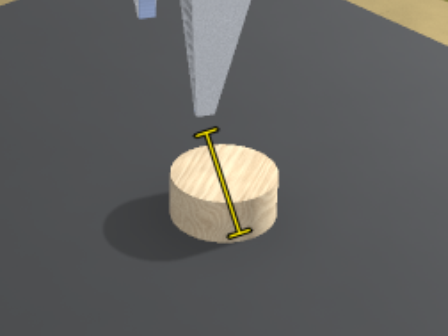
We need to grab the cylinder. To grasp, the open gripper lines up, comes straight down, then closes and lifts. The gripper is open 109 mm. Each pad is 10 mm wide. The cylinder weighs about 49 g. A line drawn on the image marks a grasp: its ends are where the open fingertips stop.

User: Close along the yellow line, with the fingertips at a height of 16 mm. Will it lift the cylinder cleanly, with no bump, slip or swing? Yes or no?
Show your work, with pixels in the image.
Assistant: Open fingertips: (206, 132) and (239, 233)
Way in: clear.
The fingers overlap it by 11 mm from their tips.
Width at the pads: 61 mm
Once gripped, the pads press on it head-on.
Weight: about 49 g
Center of mass: (223, 192), 1 mm horizontally from the middle of where it's gripped
The pads can hold that.
Answer: Yes
